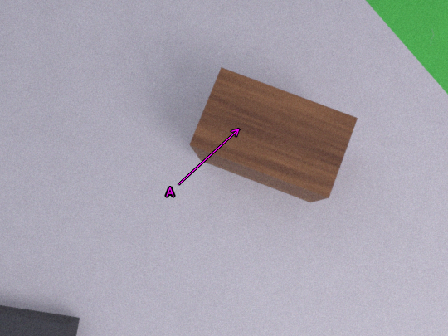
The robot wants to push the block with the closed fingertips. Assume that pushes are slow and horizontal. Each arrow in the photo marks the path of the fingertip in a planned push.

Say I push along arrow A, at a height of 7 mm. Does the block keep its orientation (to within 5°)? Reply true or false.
false
